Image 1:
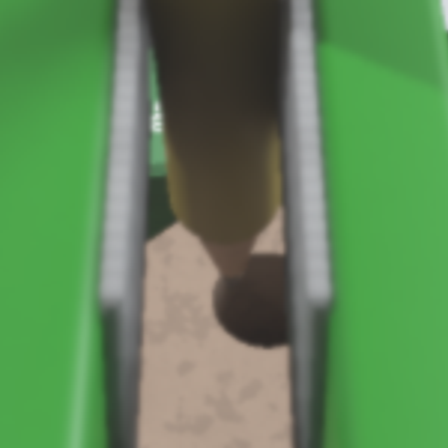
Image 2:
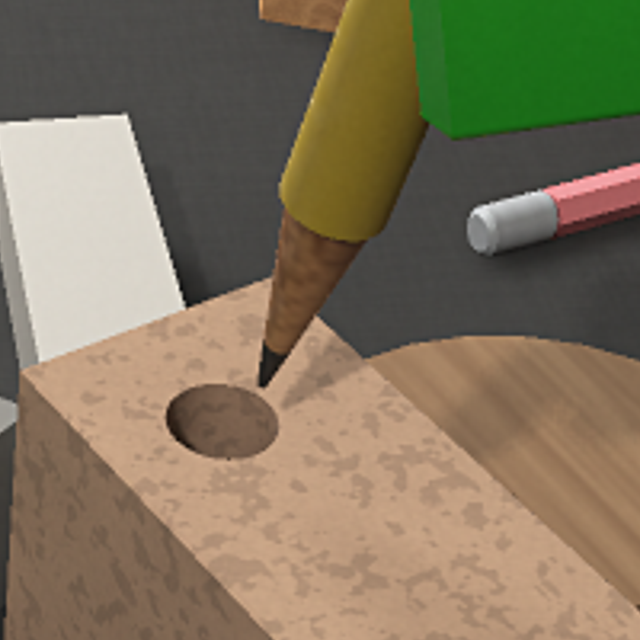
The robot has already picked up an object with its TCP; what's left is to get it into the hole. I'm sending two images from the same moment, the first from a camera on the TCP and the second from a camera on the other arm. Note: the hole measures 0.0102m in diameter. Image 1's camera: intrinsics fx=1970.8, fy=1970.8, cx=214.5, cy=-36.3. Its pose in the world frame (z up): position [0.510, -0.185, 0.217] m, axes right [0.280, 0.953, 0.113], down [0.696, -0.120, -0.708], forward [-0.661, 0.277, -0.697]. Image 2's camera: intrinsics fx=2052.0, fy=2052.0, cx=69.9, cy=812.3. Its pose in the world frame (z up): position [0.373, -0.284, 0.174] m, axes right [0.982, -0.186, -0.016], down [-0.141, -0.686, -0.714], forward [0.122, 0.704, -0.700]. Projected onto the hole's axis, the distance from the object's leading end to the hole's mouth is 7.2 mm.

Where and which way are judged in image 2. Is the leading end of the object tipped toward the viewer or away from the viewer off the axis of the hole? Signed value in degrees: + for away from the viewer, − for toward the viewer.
1

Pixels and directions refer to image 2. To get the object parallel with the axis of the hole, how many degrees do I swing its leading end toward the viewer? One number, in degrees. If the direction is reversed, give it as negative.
1

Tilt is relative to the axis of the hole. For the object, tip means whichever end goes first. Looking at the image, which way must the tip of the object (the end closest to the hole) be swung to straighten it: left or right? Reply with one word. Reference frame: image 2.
right

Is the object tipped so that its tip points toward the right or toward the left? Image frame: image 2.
Its tip points toward the left.

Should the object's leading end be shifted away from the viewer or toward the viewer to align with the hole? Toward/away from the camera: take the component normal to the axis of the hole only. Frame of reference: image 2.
away

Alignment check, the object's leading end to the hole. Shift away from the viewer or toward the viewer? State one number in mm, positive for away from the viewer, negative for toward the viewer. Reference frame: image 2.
3.1

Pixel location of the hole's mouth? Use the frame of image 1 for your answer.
(267, 299)

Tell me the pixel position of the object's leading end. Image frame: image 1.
(232, 283)

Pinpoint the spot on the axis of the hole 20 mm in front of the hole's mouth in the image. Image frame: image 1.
(272, 176)

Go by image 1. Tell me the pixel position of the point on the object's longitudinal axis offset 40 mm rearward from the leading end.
(218, 70)

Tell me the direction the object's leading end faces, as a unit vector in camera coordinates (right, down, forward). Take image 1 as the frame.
[0.03, 0.52, 0.86]

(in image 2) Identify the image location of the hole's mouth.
(222, 421)

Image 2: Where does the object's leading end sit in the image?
(261, 384)

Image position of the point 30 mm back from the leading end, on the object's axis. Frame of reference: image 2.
(380, 85)

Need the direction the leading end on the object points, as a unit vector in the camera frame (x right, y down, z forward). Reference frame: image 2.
[-0.22, 0.57, 0.79]

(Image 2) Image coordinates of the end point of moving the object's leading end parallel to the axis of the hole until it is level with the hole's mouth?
(250, 449)

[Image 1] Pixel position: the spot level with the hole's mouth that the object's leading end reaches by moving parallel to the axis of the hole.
(231, 325)

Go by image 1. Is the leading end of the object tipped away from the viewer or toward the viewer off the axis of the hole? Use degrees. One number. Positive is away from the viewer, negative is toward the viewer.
9

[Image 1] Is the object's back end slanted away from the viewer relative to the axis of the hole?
no
